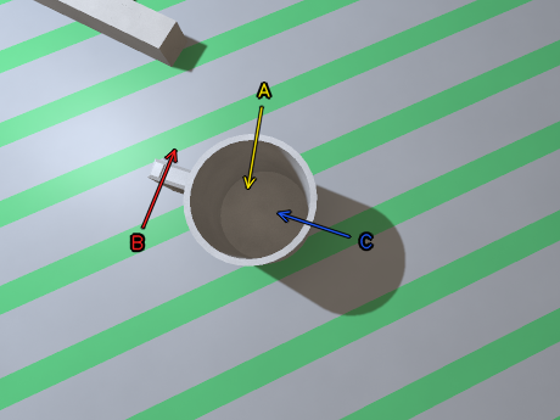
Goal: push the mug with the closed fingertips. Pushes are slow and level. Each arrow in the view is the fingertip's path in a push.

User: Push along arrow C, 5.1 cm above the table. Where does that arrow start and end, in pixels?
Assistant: From (349, 236) to (278, 213)

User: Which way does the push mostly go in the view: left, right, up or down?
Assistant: left

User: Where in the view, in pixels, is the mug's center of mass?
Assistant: (251, 205)

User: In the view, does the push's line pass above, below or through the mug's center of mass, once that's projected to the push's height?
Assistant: Through it

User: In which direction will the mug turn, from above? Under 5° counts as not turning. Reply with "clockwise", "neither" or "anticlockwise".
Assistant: neither
